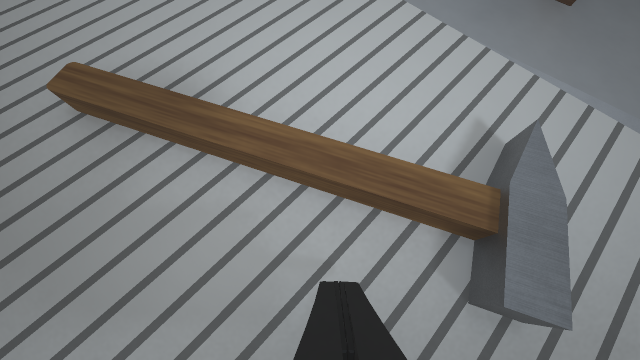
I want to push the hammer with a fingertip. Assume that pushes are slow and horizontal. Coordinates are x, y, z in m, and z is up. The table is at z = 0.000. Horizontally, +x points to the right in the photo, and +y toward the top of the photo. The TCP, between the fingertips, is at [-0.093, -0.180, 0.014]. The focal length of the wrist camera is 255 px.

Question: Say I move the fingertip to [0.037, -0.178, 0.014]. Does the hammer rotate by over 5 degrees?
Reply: Yes

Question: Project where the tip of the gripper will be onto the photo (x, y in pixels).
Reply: [630, 281]

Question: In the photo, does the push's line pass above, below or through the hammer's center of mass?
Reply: Below it
